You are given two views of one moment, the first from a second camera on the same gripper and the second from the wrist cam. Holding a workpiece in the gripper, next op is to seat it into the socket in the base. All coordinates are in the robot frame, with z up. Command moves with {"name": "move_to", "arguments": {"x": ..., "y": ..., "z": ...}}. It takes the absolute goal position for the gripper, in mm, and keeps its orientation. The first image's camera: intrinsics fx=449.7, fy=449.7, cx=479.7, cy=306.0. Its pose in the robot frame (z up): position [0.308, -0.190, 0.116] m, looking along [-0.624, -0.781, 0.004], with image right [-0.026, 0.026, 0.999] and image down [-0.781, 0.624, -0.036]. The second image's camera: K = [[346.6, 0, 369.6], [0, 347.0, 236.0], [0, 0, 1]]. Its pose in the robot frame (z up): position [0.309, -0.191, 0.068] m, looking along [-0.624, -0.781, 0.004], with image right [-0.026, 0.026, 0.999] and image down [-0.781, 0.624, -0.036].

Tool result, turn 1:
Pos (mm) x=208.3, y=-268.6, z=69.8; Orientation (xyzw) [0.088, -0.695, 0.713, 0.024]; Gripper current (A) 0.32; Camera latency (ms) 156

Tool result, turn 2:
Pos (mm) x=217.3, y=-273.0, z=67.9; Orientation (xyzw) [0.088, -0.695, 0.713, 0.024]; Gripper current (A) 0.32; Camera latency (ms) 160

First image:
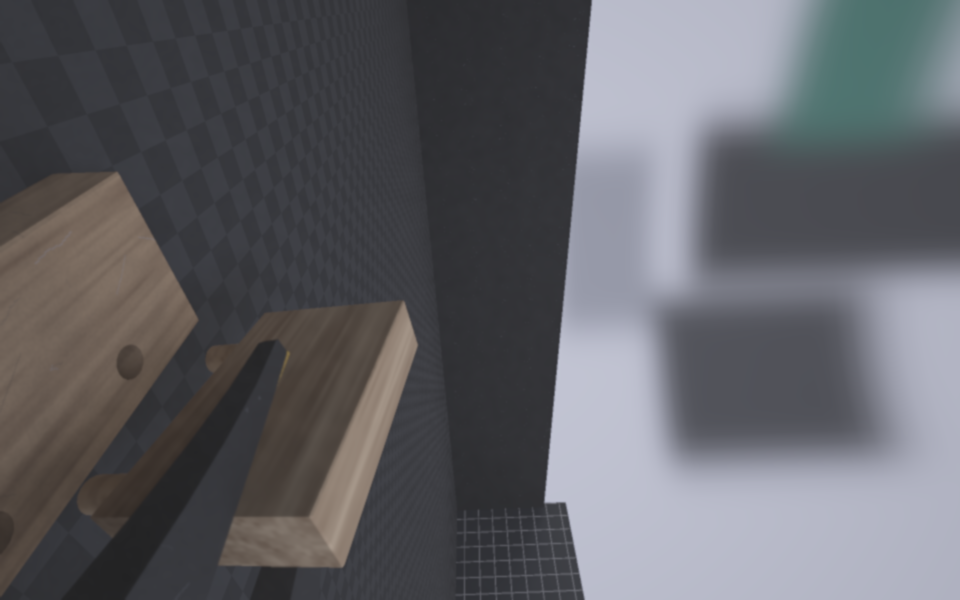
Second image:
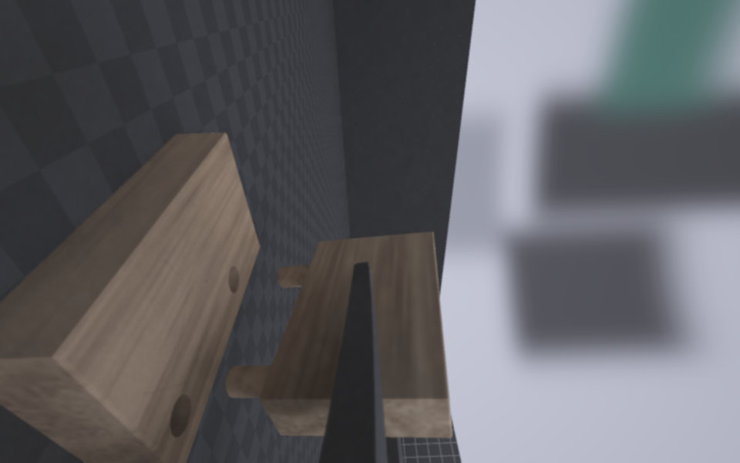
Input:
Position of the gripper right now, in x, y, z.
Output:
x=217.3, y=-273.0, z=67.9
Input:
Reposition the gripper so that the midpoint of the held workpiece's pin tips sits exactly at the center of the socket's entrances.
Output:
{"name": "move_to", "arguments": {"x": 228.5, "y": -259.4, "z": 58.3}}
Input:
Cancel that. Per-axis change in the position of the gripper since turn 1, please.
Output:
x=9.0, y=-4.4, z=-1.9
